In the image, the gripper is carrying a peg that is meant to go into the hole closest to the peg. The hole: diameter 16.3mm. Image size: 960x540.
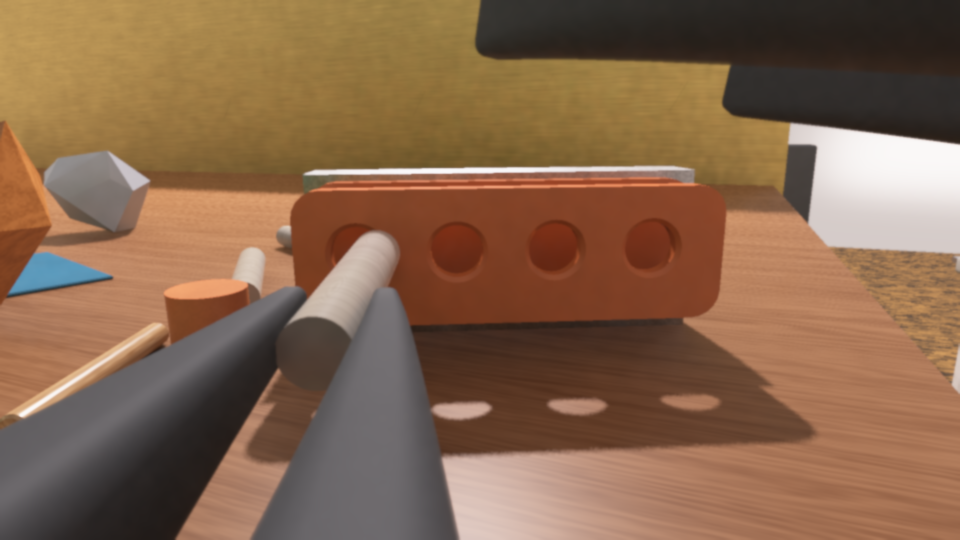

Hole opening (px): [356, 254]
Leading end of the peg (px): [377, 252]
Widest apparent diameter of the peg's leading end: 46 px
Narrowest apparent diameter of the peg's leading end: 44 px
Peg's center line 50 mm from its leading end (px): [345, 303]
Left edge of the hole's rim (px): [329, 254]
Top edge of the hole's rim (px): [355, 227]
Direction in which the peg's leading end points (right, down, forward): [-0.04, -0.25, 0.97]
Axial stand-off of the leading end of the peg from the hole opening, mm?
Can't tell exactly from nearly end-on: about 0 to 11 mm. A side view would settle it.
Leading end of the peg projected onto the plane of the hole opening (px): [379, 248]
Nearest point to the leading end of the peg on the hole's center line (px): [353, 258]
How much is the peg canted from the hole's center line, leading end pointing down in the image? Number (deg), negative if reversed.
-1
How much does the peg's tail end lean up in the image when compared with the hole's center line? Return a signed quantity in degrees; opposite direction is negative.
-1
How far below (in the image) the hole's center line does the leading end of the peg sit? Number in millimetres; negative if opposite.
-2
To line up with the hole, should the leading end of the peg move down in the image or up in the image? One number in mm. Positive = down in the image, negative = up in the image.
2
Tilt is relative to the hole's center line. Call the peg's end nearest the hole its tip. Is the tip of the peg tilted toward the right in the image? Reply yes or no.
yes
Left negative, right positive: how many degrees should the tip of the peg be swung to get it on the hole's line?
-2°
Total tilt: 2°
